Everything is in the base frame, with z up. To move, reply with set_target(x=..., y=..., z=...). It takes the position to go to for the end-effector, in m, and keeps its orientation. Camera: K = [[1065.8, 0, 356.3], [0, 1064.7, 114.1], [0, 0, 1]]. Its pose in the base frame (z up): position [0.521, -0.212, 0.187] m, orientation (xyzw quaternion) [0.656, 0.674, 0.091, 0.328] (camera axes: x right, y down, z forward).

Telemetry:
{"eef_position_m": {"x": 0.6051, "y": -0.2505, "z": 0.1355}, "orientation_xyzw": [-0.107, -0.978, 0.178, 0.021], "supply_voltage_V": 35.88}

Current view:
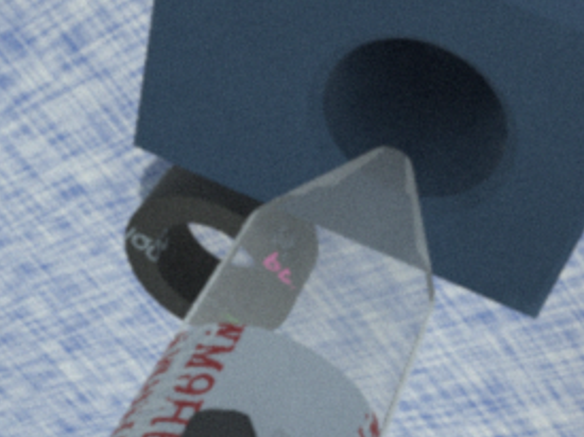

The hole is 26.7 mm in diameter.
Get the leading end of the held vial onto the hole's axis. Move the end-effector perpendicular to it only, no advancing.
set_target(x=0.6051, y=-0.2505, z=0.1355)
